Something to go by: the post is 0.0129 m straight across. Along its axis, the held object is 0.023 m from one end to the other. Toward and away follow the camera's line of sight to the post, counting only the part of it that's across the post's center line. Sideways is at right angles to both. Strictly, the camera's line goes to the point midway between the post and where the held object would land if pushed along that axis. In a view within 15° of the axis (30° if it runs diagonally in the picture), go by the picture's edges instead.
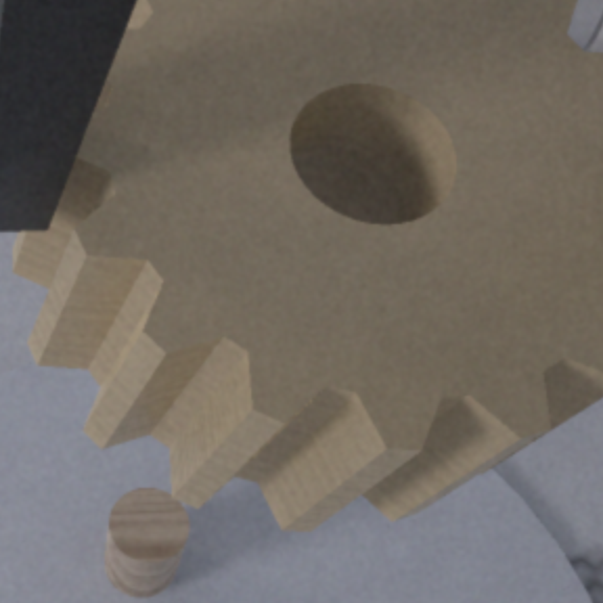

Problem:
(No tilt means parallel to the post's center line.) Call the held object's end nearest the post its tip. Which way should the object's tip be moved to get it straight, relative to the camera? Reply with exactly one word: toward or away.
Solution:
away
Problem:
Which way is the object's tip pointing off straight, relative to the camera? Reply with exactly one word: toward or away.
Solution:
toward
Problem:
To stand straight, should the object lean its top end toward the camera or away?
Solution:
toward
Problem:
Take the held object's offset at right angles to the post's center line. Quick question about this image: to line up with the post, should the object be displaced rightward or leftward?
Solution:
It should be displaced leftward.
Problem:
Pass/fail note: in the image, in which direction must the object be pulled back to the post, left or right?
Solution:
Left
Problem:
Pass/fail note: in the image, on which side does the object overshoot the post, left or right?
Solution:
Right
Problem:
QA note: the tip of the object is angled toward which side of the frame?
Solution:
Left
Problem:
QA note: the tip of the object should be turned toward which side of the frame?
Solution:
Right
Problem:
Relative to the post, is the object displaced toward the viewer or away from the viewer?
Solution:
Away from the viewer
